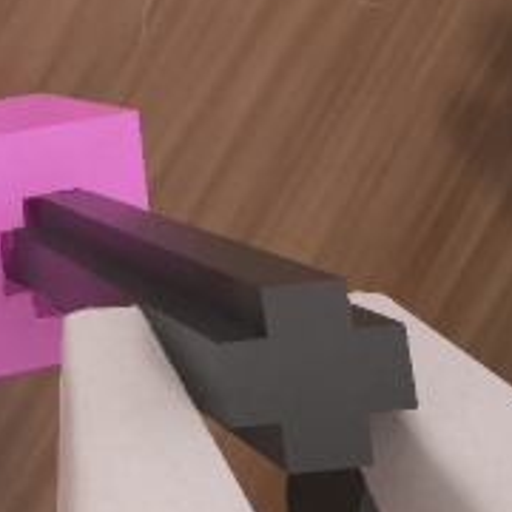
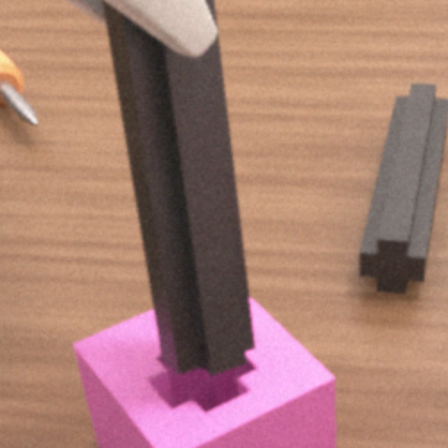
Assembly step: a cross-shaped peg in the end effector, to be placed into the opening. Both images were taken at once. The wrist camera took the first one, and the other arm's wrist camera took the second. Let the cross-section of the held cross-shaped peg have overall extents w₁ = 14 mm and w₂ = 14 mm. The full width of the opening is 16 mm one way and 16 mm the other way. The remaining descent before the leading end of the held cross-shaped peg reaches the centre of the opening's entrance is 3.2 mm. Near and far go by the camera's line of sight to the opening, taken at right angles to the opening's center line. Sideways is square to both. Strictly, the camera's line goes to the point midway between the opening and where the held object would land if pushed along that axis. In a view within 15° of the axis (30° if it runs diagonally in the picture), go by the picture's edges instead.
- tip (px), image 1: (70,247)
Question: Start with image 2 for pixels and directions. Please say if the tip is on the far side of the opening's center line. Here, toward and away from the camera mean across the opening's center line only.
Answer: yes
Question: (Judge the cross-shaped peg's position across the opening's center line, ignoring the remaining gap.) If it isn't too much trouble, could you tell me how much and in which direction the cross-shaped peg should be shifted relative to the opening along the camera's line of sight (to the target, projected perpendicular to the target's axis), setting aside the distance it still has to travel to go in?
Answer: 0.8 mm toward the camera
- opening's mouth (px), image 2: (202,373)
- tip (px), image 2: (209,355)
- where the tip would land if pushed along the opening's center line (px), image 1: (57,241)
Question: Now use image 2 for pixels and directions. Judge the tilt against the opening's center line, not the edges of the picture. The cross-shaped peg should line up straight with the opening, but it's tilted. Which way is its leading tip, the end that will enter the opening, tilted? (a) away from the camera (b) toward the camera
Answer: b
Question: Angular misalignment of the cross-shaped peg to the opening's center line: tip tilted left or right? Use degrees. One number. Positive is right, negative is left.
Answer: 0.7
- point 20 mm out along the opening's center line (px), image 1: (150,291)
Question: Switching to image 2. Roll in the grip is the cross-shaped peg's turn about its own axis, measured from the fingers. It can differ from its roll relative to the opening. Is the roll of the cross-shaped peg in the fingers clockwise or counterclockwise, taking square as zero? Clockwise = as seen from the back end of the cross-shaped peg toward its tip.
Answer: counterclockwise
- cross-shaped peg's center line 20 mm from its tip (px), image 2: (192,239)
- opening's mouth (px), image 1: (59,254)
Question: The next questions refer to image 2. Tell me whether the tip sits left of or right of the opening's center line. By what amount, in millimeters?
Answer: 1.5 mm right
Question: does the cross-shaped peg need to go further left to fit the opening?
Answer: yes
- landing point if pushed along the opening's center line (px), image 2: (211,369)
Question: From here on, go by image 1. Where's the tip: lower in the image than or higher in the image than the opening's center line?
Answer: higher
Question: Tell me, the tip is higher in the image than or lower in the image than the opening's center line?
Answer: higher
